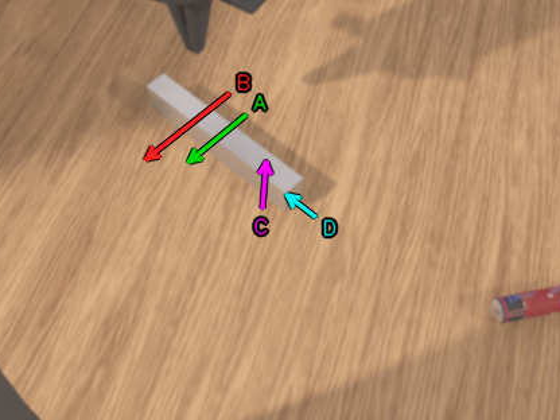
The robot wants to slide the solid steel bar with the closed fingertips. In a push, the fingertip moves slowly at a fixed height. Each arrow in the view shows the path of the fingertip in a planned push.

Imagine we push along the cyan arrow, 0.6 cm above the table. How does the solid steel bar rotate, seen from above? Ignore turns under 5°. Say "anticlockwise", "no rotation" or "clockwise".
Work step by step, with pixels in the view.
The push goes from (314, 216) to (287, 195).
In the view, it goes mostly left.
The center of mass is at (222, 139). Projected to the push's height, it's at (222, 145).
The push's line passes through the center of mass.
Pushing left, through the center of mass, slides it with almost no turn.
Answer: no rotation
